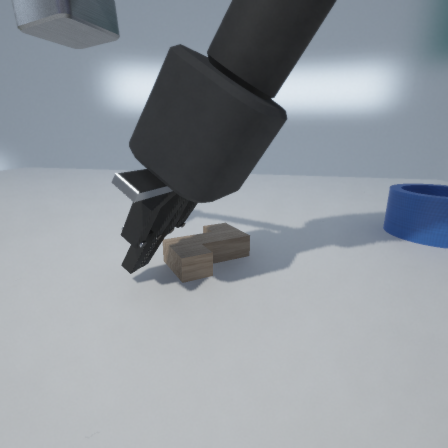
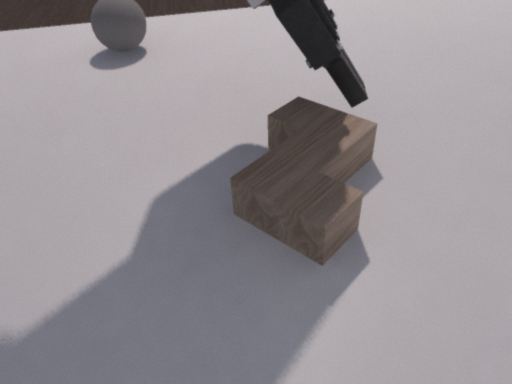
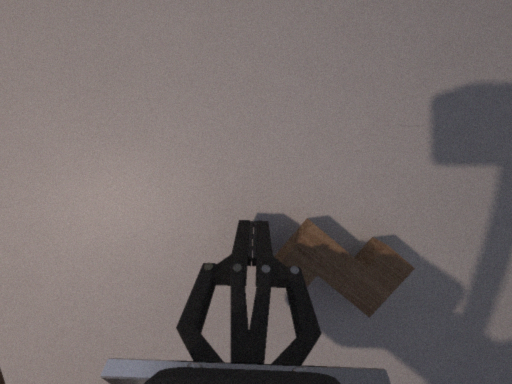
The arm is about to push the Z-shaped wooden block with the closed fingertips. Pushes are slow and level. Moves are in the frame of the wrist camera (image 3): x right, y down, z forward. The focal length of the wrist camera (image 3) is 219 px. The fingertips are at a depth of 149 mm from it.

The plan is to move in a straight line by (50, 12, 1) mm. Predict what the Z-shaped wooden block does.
It slides, and turns clockwise by about 15° (seen from above).

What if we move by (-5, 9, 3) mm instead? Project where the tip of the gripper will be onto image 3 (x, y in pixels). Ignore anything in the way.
(246, 237)

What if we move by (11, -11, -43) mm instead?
(274, 215)
